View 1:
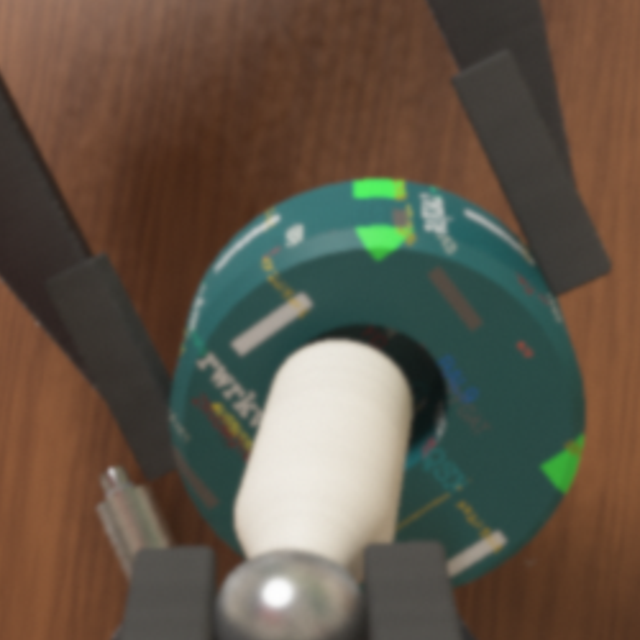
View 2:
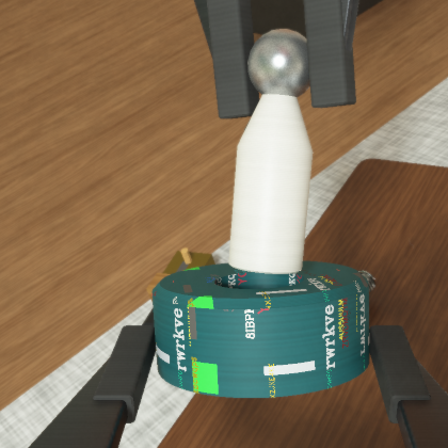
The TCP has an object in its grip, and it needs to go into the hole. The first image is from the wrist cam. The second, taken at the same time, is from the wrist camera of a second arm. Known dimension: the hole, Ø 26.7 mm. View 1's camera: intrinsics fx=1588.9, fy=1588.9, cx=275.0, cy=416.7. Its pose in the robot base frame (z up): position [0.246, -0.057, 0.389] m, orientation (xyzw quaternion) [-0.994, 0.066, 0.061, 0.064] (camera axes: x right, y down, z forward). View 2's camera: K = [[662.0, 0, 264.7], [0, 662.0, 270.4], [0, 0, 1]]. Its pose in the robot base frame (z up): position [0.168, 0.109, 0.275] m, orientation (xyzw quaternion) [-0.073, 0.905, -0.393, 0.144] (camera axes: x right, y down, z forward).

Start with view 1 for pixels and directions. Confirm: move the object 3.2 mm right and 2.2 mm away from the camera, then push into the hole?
Not yet. Tilt the object's back end 6° right and 4° toward the camera, pivoting on its leading end. Then make that move, and slide it straight in.
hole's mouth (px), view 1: [362, 403]
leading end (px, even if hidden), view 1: [341, 402]
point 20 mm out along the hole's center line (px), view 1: [363, 462]
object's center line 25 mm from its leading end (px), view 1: [321, 489]
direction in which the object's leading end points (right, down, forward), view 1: [0.14, -0.49, 0.86]
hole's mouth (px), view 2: [259, 279]
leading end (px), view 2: [265, 267]
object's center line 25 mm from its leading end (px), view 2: [272, 180]
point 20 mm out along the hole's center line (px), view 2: [256, 212]
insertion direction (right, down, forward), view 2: [0.04, 0.98, 0.18]
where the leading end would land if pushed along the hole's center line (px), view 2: [265, 281]
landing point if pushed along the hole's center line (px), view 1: [341, 391]

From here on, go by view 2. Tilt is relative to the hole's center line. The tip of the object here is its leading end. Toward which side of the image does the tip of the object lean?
Left

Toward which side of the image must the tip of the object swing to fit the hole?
Right
